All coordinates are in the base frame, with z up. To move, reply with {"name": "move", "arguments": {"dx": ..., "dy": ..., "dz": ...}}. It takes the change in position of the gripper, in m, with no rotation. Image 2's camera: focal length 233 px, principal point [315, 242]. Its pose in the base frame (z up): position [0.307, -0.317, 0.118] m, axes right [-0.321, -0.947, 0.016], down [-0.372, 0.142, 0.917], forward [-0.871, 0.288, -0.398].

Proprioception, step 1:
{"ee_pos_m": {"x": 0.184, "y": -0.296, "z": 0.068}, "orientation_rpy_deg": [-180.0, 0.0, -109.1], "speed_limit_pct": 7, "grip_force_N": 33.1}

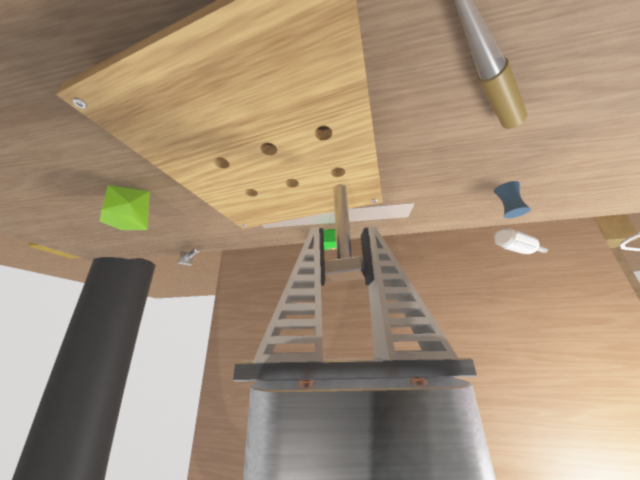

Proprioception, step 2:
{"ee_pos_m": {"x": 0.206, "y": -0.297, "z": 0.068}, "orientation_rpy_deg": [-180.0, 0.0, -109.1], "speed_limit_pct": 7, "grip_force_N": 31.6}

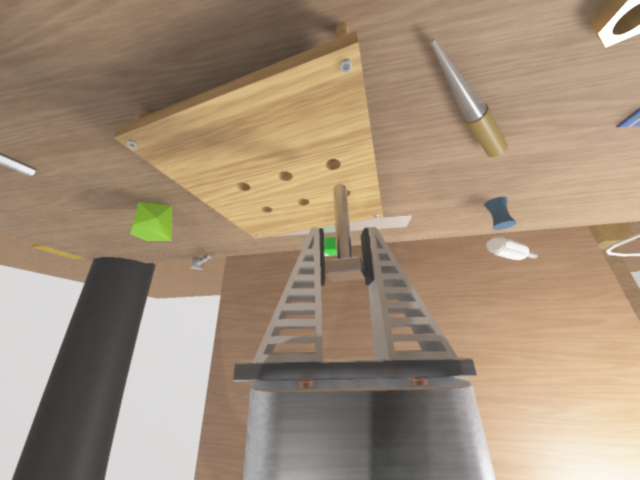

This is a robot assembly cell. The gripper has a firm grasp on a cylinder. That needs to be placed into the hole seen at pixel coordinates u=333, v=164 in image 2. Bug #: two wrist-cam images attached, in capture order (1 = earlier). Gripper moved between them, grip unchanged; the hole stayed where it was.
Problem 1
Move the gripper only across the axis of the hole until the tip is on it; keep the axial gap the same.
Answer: {"name": "move", "arguments": {"dx": -0.002, "dy": 0.003, "dz": 0.000}}

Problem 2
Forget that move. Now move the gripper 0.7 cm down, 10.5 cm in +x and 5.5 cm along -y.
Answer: {"name": "move", "arguments": {"dx": 0.105, "dy": -0.055, "dz": -0.007}}
